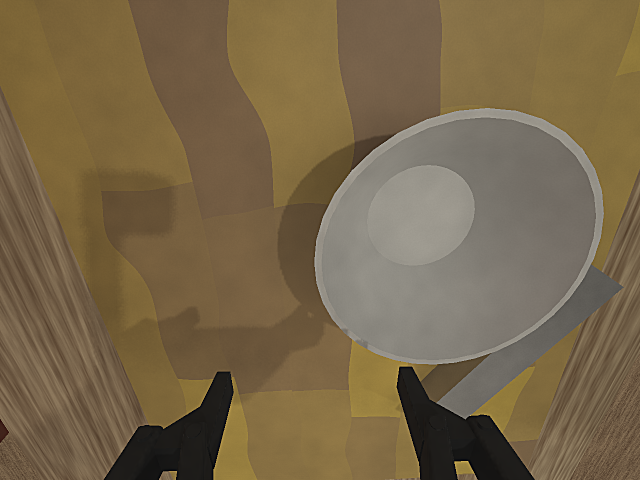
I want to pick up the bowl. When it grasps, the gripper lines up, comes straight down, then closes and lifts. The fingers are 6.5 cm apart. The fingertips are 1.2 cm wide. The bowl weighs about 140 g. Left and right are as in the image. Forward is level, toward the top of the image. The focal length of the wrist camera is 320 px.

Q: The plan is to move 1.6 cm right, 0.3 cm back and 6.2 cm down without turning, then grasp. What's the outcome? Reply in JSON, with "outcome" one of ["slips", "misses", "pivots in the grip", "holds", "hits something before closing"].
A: {"outcome": "pivots in the grip"}
